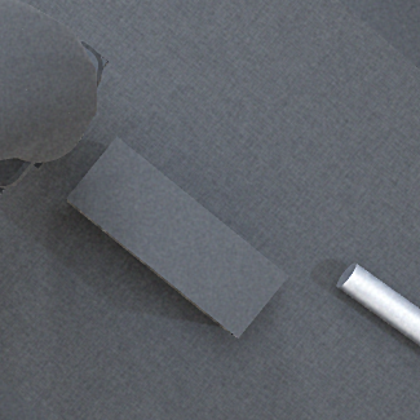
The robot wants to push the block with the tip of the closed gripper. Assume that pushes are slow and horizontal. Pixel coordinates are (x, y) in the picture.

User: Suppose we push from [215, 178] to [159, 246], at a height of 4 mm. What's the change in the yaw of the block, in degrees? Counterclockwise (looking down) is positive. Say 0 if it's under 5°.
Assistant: 0
